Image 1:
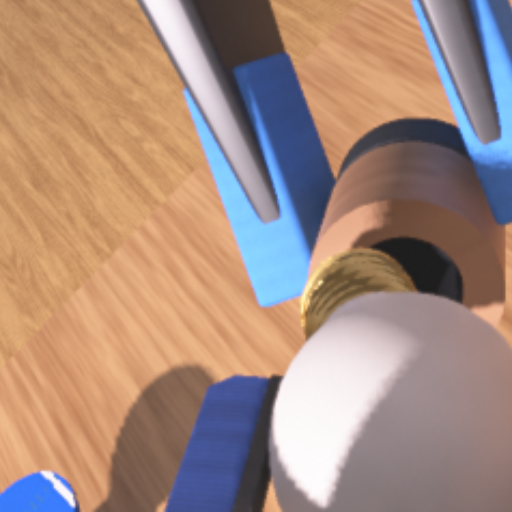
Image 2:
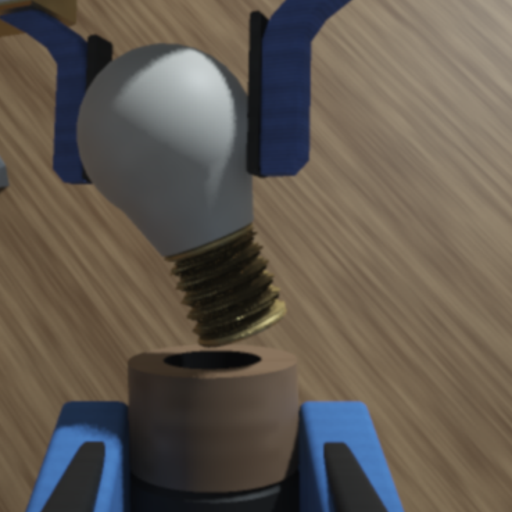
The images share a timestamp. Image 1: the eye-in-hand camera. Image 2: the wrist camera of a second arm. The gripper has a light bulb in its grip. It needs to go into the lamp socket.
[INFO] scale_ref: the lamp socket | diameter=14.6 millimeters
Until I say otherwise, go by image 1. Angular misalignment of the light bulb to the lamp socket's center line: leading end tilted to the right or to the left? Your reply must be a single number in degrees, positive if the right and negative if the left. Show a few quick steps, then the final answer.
Leading end at [356, 301]
30 mm back along its center line: [407, 440]
If it were straight, that would be at [310, 506]
The difference has a component of 83.1 px to the right
At about 11.0 px/mm, that's 83.1 / 11.0 = 7.6 mm
Its tail end leans asin(7.6 / 30) = 15° that way, so its leading end points to the left
Answer: -15

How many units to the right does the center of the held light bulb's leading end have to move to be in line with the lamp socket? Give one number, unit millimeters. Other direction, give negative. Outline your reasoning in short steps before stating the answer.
Leading end at [356, 301], lamp socket at [406, 288]
Gap along the axis ≈ 5.0 mm
Pushed straight in, it lands at [362, 277]
Its miss has a component of 45.2 px to the left
Scale that way ≈ 7.99 px/mm
Offset = 45.2 / 7.99 = 5.7 mm
Answer: 5.7

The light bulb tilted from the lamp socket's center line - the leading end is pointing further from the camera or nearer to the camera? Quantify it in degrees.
15° further
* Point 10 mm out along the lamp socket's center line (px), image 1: [398, 341]
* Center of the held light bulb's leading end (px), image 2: [243, 328]
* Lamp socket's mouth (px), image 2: [212, 359]
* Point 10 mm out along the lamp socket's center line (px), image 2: [211, 291]
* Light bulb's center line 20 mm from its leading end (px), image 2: [191, 197]
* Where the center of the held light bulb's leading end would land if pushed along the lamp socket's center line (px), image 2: [243, 363]

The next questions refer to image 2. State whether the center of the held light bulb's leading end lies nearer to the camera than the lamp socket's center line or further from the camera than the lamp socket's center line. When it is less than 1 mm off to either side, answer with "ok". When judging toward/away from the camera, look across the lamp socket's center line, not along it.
Nearer

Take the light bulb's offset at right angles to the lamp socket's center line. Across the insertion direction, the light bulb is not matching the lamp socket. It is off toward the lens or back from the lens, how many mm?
Toward the lens, 3.4 mm.
